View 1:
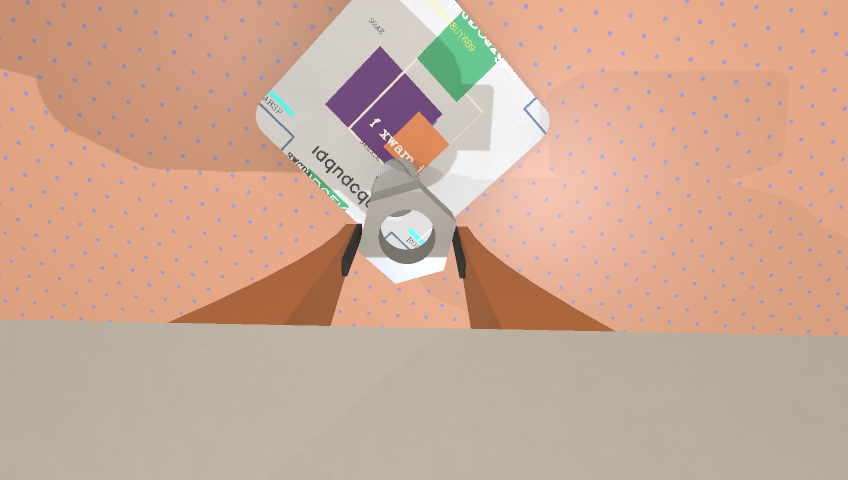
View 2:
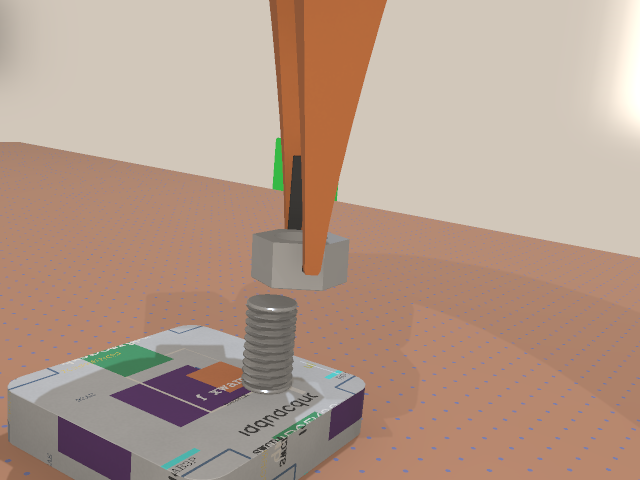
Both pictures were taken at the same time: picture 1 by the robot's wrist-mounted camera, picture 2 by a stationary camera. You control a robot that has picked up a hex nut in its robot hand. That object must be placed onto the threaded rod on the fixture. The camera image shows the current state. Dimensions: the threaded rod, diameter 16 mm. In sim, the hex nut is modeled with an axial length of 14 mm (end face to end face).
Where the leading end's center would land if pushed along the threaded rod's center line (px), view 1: (407, 219)
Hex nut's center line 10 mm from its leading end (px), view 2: (300, 248)
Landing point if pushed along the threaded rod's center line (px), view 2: (297, 297)
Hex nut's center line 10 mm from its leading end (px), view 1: (407, 233)
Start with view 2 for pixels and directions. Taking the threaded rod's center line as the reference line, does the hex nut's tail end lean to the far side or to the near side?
Far side
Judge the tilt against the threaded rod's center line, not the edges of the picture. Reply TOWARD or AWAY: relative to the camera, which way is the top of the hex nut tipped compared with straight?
AWAY
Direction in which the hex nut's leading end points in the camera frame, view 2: [-0.05, 0.98, 0.18]
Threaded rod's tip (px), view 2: (272, 301)
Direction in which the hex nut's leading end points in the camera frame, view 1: [-0.04, -0.29, 0.96]
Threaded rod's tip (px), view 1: (394, 194)
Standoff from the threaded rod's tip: 5.7 mm
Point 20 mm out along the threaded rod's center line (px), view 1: (391, 210)
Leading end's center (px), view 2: (298, 279)
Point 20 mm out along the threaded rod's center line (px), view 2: (277, 236)
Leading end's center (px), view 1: (406, 224)
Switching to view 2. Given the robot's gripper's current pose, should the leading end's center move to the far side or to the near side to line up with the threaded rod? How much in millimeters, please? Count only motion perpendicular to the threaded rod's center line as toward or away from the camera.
Near side, 5.5 mm
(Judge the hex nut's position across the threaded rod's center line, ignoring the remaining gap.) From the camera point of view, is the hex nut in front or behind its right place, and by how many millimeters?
Behind, 5.5 mm
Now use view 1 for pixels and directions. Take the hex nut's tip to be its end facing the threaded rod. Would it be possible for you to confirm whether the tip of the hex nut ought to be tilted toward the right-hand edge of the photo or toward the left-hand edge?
It ought to be tilted toward the right-hand edge.
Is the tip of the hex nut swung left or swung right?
It's swung left.
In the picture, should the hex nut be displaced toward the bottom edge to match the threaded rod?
No
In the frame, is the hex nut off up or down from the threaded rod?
down
